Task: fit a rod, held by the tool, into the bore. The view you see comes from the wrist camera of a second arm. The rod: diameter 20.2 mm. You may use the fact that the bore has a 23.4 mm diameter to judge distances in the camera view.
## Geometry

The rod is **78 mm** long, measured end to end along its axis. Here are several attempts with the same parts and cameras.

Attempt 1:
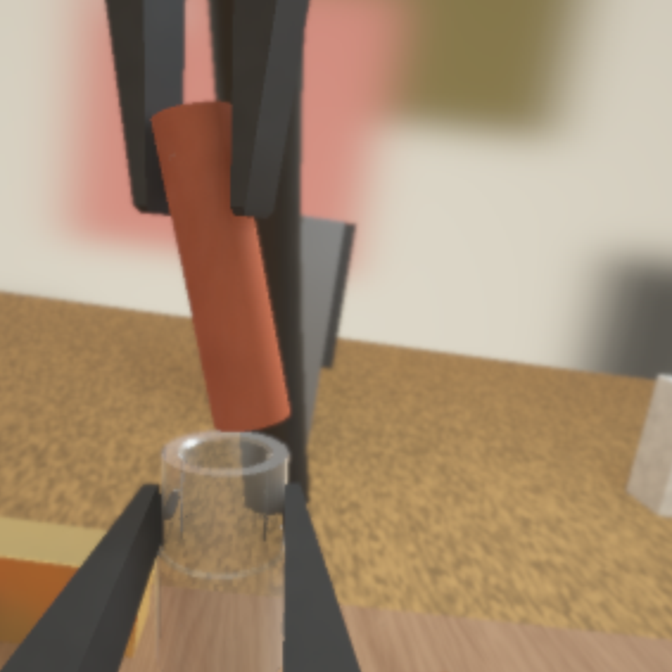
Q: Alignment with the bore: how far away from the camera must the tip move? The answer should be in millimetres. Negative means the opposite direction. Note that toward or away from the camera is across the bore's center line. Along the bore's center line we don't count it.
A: 2.2
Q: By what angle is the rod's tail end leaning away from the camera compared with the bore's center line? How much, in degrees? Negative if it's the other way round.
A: 2
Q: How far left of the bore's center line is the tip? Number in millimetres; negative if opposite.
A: -6.8
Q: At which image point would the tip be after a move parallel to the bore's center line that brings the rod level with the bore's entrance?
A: (251, 454)

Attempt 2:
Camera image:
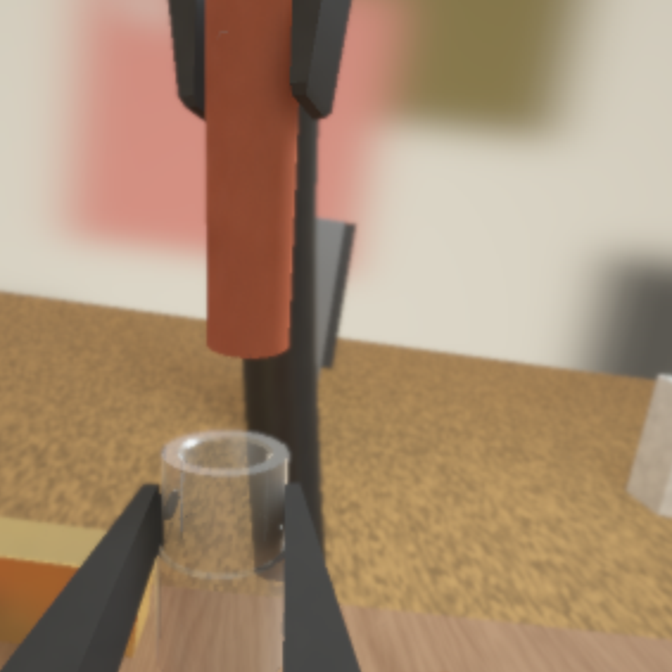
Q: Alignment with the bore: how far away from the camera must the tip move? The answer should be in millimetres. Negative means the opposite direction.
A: 7.7
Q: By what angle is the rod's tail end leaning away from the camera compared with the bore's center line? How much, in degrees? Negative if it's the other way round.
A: -9
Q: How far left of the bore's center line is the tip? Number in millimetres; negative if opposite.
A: -4.9
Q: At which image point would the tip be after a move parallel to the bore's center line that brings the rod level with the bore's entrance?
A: (244, 461)

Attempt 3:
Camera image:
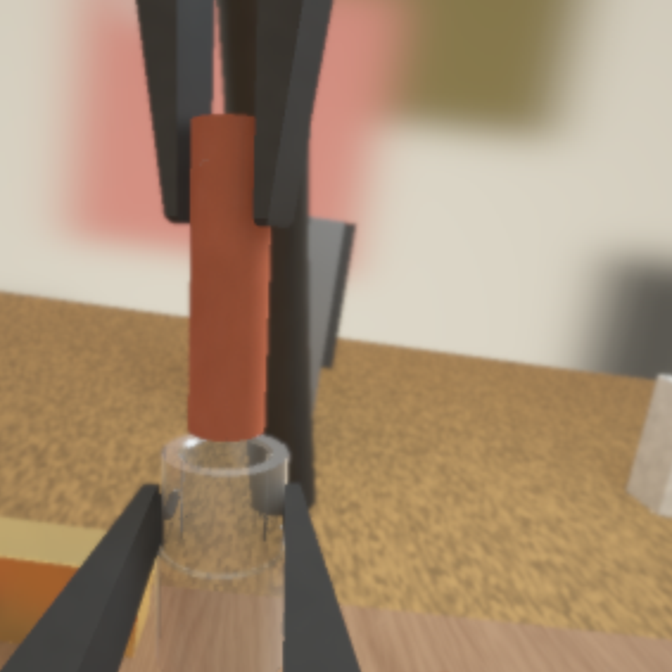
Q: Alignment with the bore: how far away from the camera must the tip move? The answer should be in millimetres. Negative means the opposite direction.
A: 0.0
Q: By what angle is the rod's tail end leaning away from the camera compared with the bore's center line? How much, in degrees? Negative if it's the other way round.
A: 0
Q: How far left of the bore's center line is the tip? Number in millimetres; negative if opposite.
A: 0.0
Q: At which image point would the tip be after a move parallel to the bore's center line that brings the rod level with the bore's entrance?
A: (225, 450)

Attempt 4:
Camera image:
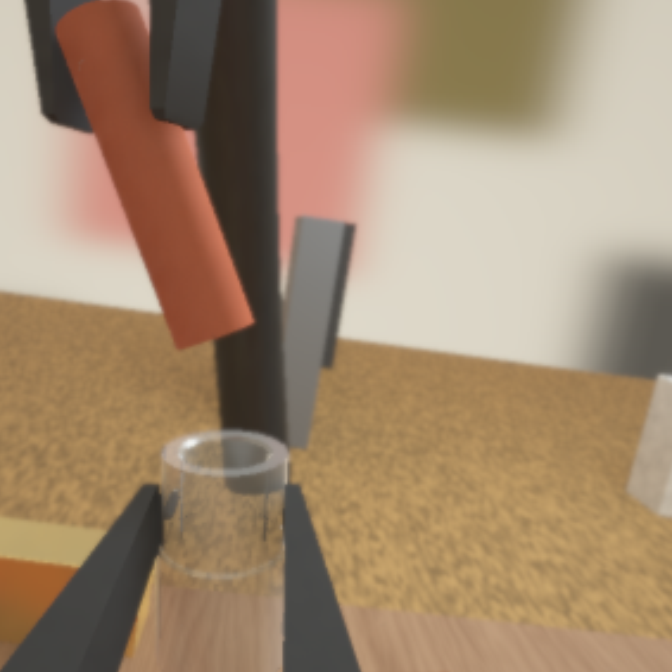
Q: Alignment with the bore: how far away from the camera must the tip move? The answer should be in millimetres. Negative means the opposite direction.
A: 6.5
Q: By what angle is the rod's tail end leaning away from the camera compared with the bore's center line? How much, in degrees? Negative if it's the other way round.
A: 5
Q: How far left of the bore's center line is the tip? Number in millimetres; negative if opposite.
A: 3.2
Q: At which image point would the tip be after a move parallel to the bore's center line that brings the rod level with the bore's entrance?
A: (213, 460)

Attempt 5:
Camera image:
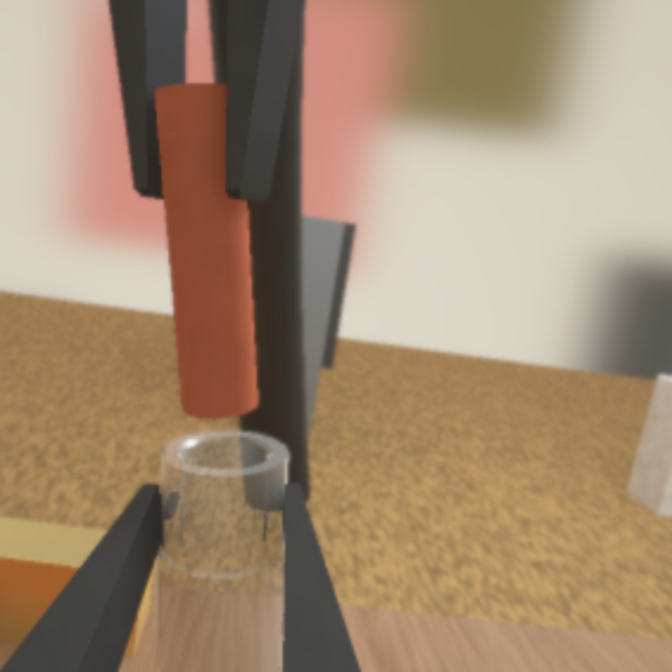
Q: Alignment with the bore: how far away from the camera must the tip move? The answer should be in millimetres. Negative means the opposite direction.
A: -1.0
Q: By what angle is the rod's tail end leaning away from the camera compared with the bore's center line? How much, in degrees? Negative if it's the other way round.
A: -4
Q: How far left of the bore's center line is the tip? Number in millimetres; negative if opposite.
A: 1.8
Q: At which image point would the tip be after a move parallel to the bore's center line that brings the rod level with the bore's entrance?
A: (218, 449)

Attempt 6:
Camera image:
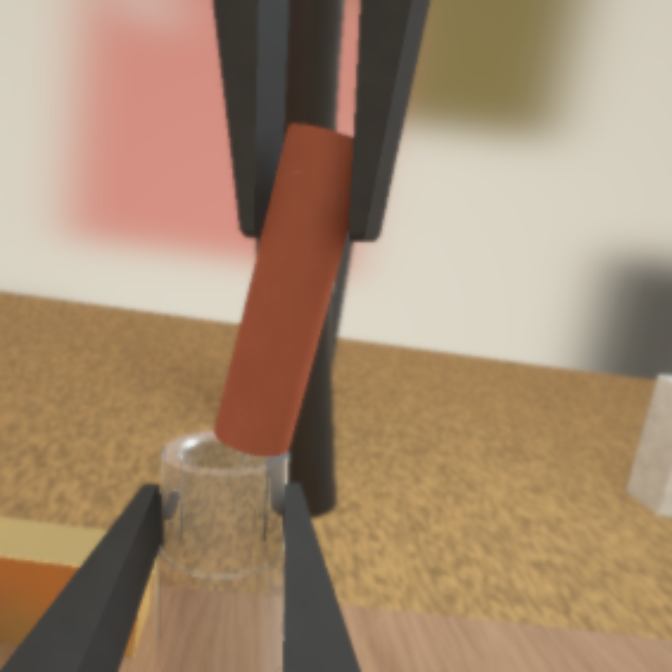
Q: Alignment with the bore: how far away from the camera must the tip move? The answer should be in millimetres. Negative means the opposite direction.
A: 3.0
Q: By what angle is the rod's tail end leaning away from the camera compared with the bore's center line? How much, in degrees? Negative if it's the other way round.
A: -4
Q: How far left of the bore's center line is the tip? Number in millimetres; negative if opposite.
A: -6.7
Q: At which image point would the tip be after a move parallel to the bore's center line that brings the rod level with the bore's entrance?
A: (250, 455)

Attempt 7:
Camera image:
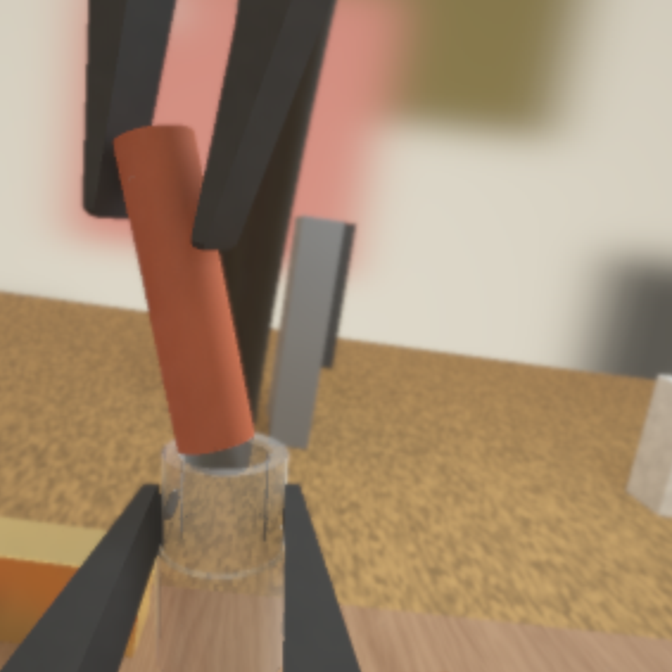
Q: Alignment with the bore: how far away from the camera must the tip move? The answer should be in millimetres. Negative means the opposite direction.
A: 5.1
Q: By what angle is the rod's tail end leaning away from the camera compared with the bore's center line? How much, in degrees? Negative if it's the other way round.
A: 6
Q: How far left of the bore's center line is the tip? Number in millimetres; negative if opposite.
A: 2.5
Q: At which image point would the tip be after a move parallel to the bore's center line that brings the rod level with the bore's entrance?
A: (215, 457)

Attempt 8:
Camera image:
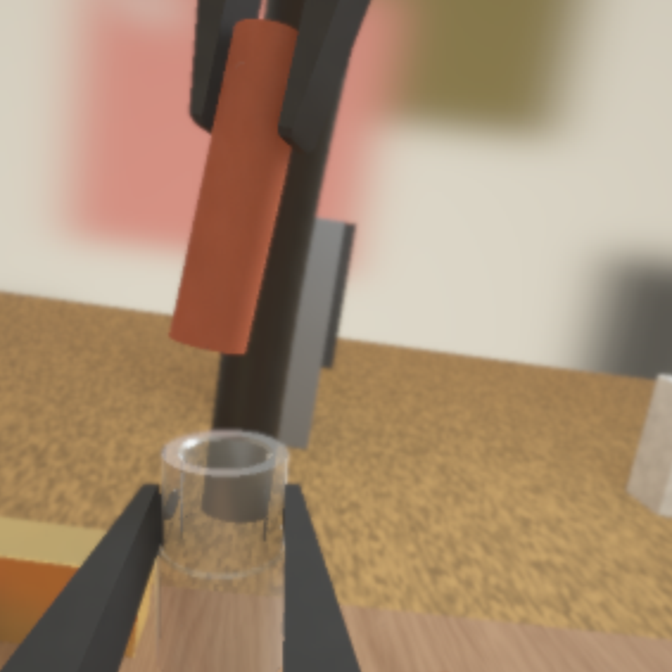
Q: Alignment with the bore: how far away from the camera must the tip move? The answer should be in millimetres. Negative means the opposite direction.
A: -0.6
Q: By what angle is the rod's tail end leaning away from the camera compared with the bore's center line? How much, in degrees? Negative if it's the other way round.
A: 2
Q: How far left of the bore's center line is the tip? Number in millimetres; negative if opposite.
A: 5.4
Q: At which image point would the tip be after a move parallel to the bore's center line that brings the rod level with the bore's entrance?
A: (205, 450)
